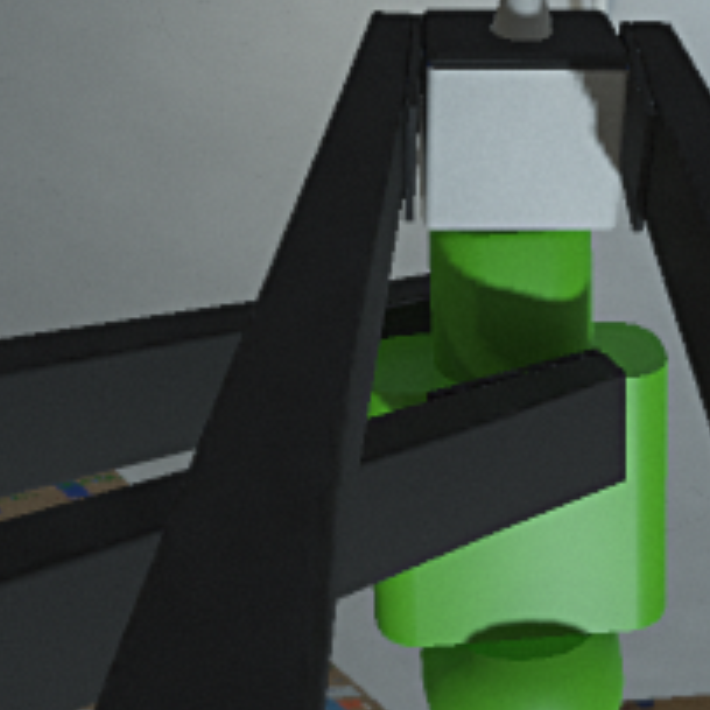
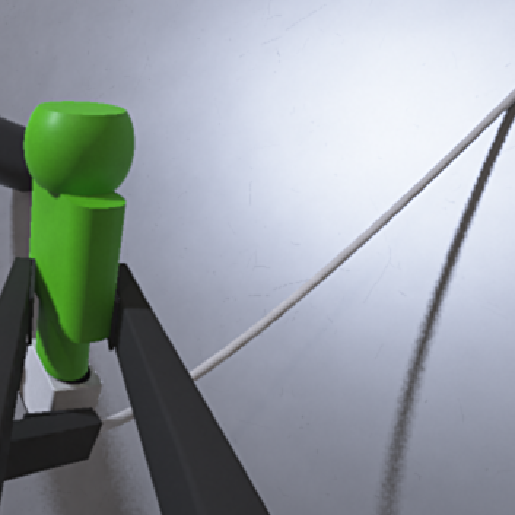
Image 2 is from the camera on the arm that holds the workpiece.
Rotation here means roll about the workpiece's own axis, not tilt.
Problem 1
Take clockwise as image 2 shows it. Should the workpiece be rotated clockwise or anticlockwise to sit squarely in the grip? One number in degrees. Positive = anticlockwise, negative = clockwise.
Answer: -18.3
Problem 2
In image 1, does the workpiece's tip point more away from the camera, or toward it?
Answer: toward
